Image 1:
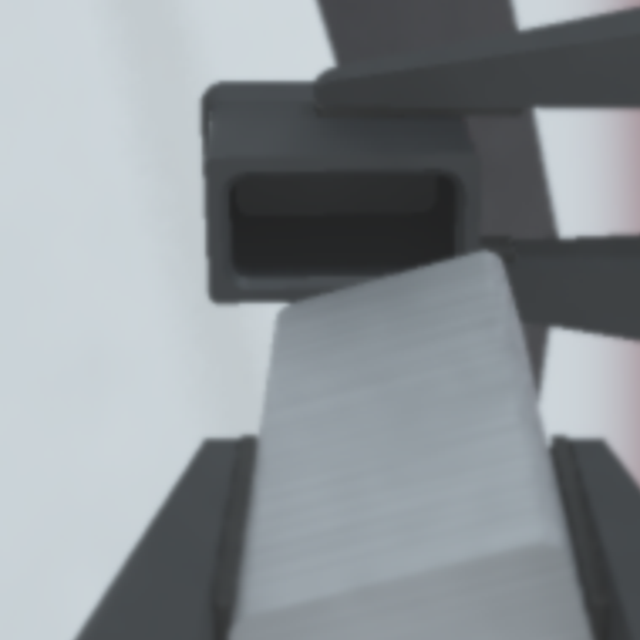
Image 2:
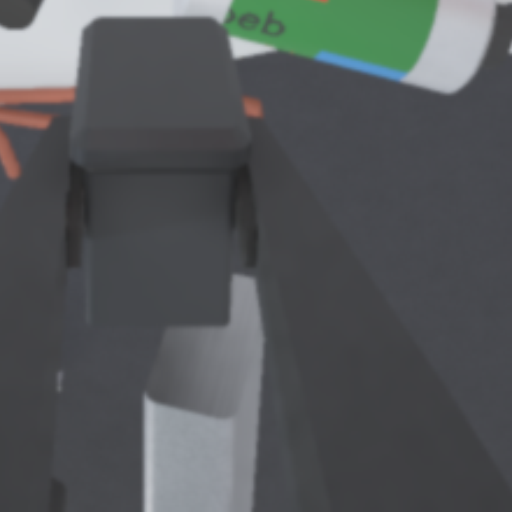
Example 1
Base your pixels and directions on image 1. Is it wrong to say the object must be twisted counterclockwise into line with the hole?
Yes

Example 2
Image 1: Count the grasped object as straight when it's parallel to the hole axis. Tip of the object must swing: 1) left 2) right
1

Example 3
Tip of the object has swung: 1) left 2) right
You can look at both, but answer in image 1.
2

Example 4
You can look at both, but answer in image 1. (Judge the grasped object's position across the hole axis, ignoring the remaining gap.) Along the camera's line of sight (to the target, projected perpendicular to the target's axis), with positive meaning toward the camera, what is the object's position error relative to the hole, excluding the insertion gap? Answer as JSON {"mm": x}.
{"mm": -8}

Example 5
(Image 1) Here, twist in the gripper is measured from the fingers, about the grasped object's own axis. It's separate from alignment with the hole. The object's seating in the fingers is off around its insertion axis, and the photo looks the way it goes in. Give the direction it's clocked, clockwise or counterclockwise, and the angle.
counterclockwise, 17°

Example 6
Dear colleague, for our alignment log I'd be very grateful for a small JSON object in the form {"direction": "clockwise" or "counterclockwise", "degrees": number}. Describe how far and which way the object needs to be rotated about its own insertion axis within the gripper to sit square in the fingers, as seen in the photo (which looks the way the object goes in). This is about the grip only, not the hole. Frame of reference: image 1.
{"direction": "clockwise", "degrees": 17}

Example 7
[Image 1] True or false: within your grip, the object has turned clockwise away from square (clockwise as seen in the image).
False

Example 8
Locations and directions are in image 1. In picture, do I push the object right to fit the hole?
No

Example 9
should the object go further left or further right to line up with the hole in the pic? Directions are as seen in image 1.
further left

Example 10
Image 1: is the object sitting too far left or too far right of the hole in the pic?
too far right
